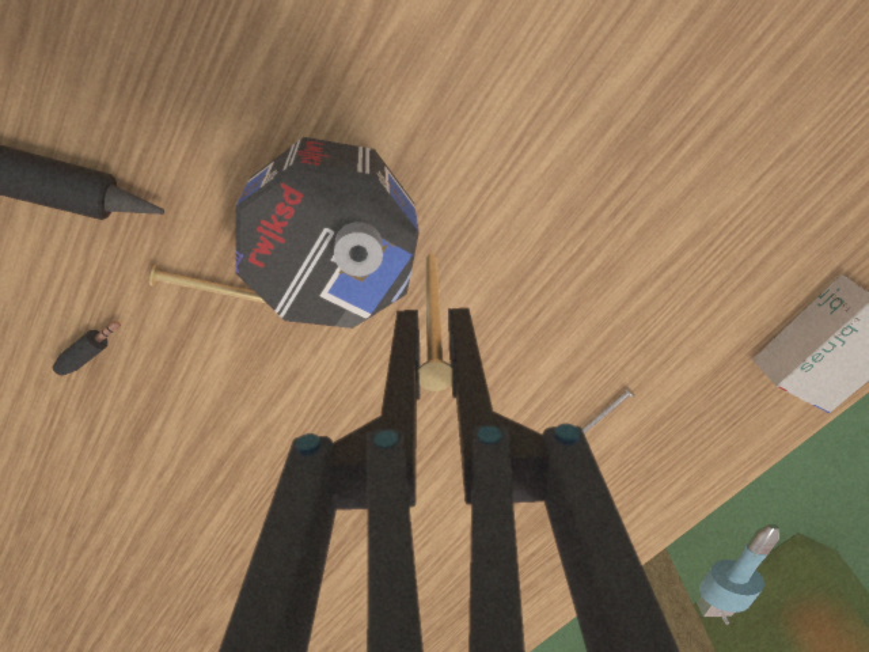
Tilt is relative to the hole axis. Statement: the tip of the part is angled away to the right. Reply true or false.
true

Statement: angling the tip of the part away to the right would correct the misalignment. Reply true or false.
false

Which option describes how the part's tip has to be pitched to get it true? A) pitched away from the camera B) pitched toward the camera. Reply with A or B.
B

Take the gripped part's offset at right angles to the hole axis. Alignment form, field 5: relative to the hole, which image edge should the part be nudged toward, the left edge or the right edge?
Left edge

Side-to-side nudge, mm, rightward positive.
-26.4 mm
